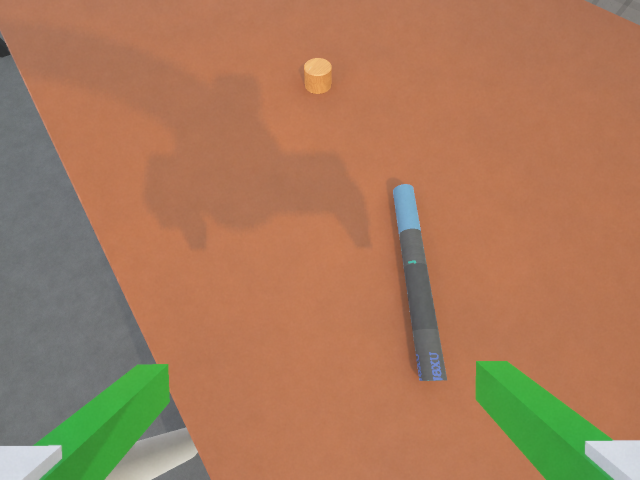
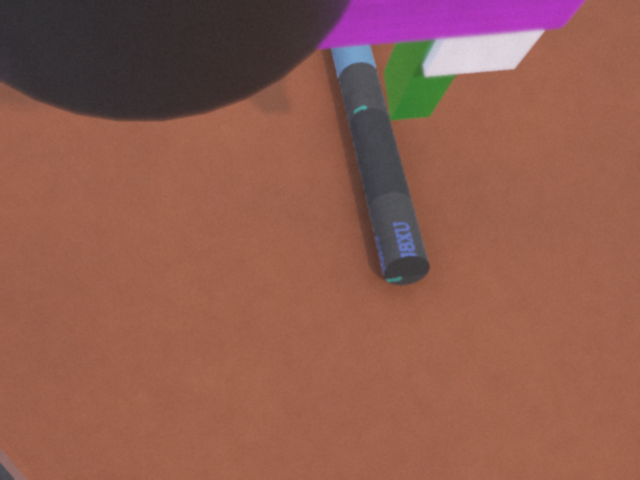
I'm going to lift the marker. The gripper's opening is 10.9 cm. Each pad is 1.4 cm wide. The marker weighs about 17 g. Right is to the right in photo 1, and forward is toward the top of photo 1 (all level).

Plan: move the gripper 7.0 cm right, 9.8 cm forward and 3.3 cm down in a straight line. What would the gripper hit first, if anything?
Nothing
